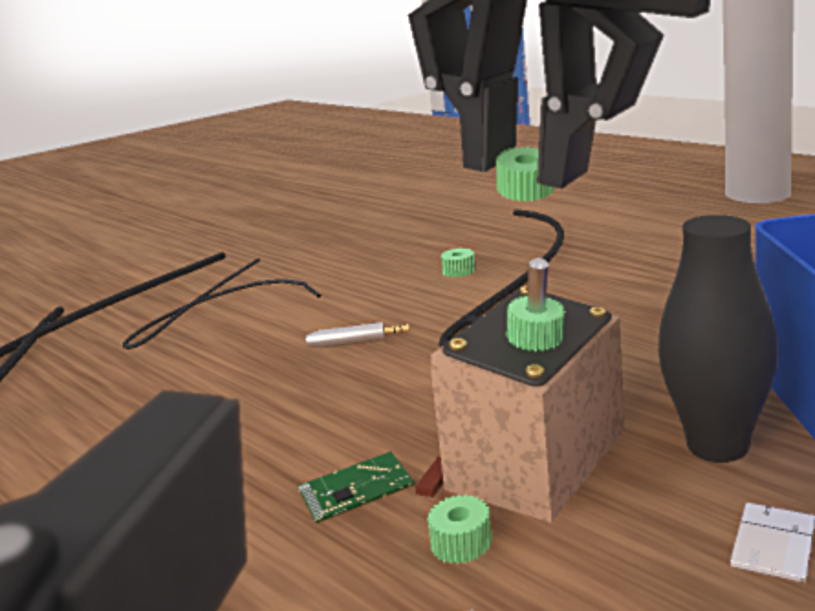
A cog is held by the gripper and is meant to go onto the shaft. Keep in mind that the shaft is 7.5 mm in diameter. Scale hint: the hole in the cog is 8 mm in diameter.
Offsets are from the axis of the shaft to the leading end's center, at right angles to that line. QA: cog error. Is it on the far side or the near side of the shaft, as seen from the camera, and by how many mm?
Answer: Far side, 11 mm
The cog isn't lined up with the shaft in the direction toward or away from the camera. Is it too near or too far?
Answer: Too far
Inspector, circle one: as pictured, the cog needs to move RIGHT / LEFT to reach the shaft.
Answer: Right
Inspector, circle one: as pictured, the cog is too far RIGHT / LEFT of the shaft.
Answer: Left
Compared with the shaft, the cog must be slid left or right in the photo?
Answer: Right
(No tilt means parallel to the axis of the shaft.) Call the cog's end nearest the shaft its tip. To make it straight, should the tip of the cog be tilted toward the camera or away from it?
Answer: The tip should be tilted 8° toward the camera.
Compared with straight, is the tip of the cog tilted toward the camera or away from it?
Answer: The tip is tilted 8° away from the camera.
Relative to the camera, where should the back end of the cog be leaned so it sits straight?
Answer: Away from the camera
